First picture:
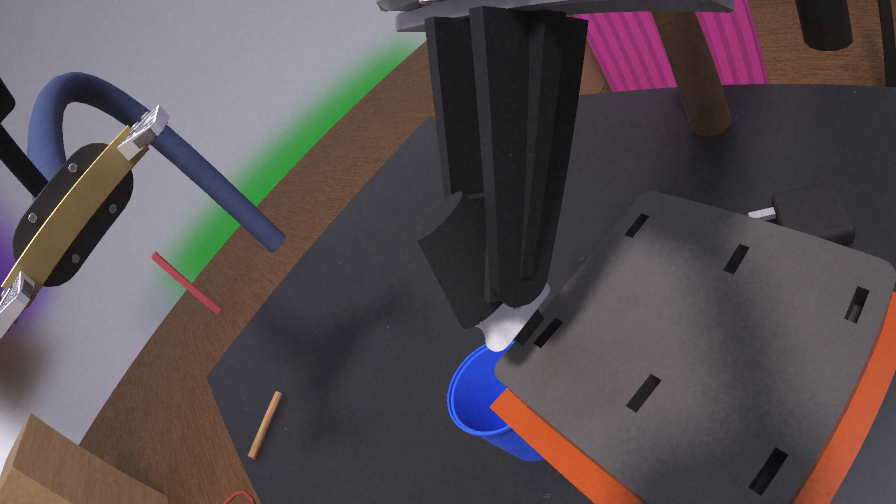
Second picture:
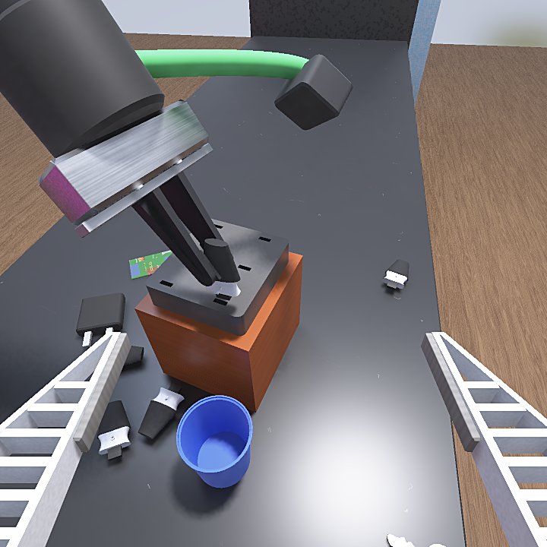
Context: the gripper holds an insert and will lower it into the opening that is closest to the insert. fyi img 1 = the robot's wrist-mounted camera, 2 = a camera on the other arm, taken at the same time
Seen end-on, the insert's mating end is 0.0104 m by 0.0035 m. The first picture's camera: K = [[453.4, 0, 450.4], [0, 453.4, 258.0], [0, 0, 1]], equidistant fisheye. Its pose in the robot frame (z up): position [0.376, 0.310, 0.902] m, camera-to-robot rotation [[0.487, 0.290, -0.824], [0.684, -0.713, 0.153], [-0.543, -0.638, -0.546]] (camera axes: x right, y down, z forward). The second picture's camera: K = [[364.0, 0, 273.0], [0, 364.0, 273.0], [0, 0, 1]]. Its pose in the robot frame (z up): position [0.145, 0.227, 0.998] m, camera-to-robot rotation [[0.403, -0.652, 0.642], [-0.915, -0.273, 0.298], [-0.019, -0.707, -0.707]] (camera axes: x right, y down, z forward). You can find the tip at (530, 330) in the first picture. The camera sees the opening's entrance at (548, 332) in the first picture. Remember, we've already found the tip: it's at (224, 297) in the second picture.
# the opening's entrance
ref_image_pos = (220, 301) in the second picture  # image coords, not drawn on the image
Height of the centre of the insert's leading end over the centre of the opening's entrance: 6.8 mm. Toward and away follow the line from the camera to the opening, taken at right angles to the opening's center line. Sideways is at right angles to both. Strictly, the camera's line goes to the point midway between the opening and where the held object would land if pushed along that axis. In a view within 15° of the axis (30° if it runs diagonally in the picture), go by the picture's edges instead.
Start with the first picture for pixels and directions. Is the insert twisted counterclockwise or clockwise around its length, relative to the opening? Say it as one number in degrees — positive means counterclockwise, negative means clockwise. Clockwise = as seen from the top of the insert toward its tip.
5
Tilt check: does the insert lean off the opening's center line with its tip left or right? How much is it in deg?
left, 1 deg
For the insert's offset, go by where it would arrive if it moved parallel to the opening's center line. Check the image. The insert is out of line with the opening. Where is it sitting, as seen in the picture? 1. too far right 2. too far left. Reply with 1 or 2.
2
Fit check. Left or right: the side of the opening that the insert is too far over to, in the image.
Left
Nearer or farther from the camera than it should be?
nearer
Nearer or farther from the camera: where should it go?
farther
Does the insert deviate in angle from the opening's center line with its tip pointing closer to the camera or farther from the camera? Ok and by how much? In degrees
farther, 2 deg
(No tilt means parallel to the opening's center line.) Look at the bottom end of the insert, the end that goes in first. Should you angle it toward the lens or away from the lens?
toward
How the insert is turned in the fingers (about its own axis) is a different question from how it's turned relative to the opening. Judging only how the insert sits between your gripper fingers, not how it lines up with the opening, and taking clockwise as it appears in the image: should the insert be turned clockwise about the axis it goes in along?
Yes
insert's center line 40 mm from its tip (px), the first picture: (460, 242)
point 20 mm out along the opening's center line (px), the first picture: (519, 294)
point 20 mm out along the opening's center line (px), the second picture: (216, 282)
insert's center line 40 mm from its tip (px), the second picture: (217, 254)
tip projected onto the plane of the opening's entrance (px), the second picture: (225, 303)
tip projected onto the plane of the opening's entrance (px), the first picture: (539, 342)
